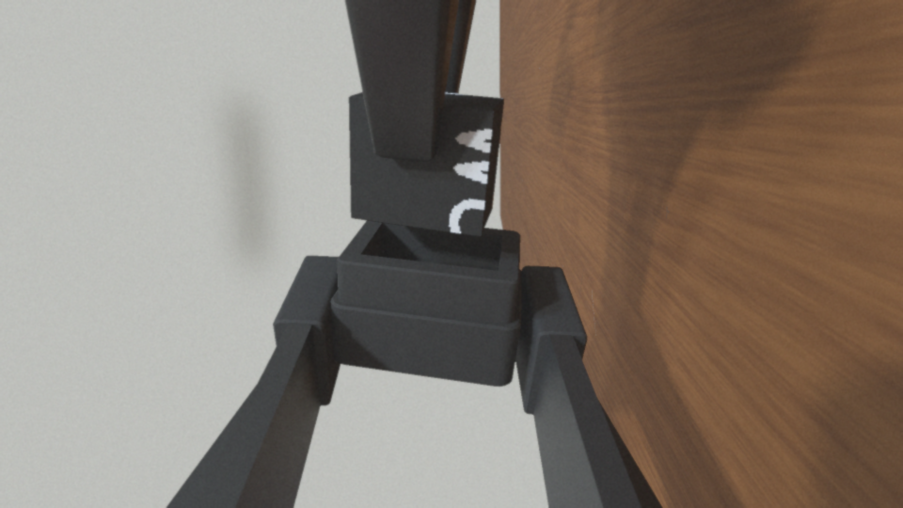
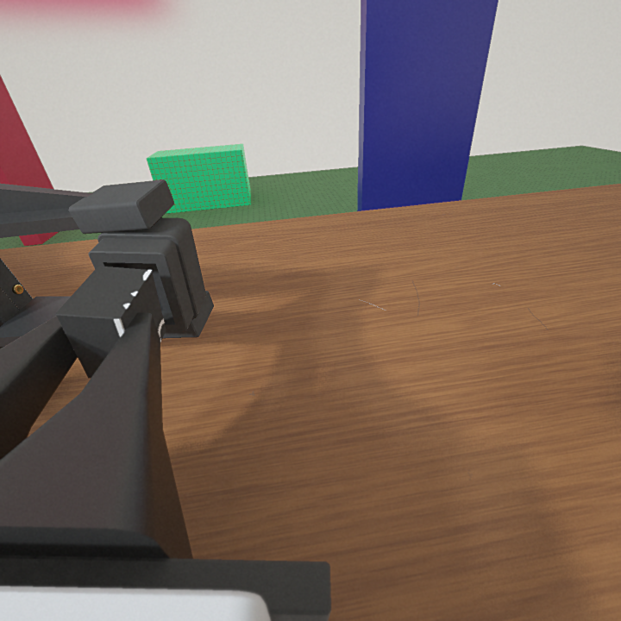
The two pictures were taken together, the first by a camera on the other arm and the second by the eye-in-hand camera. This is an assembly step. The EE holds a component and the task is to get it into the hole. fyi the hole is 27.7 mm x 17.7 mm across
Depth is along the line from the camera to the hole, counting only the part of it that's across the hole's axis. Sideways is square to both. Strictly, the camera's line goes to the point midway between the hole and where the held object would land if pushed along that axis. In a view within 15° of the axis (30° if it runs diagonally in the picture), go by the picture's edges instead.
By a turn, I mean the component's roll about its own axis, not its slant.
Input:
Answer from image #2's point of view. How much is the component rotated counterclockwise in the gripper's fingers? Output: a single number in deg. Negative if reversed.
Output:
-4.4

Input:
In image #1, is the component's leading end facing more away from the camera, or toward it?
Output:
away
